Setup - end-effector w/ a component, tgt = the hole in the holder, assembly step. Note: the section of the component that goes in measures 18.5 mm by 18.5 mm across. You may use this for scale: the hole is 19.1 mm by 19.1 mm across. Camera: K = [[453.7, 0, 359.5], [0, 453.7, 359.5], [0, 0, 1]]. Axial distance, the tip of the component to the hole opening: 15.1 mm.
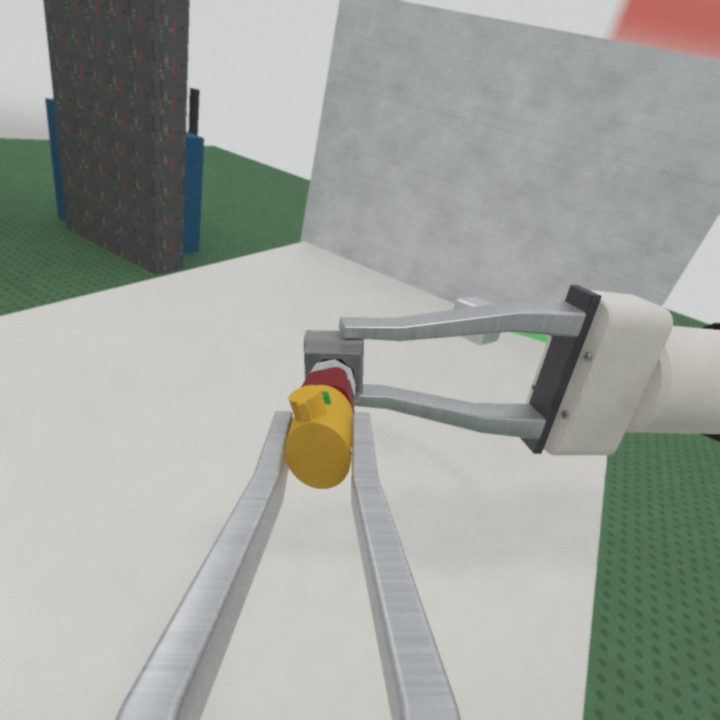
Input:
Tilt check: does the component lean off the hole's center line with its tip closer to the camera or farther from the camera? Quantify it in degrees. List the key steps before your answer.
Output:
Tip at (331, 380)
50 mm back along its center line: (318, 451)
If it were straight, that would be at (322, 455)
The difference has a component of 4.2 px closer to the camera
At about 2.59 px/mm, that's 4.2 / 2.59 = 1.6 mm
Its tail end leans asin(1.6 / 50) = 2° that way, so its tip points farther from the camera
=> farther, 2°

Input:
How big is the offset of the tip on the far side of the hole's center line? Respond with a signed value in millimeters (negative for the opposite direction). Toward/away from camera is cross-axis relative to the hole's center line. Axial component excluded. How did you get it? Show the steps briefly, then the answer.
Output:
Tip at (331, 380), hole at (332, 378)
Gap along the axis ≈ 15.1 mm
Pushed straight in, it lands at (333, 364)
Its miss has a component of 14.0 px closer to the camera
Scale that way ≈ 1.99 px/mm
Offset = 14.0 / 1.99 = 7.0 mm
=> -7.0

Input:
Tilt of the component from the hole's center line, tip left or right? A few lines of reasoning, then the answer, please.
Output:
Tip at (331, 380)
50 mm back along its center line: (318, 451)
If it were straight, that would be at (322, 455)
The difference has a component of 4.4 px left
At about 3.2 px/mm, that's 4.4 / 3.2 = 1.4 mm
Its tail end leans asin(1.4 / 50) = 2° that way, so its tip points right
=> right

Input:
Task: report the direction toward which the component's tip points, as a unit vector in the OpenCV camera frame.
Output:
[0.02, -0.40, 0.92]

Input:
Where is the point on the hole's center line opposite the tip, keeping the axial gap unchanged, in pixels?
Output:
(330, 395)
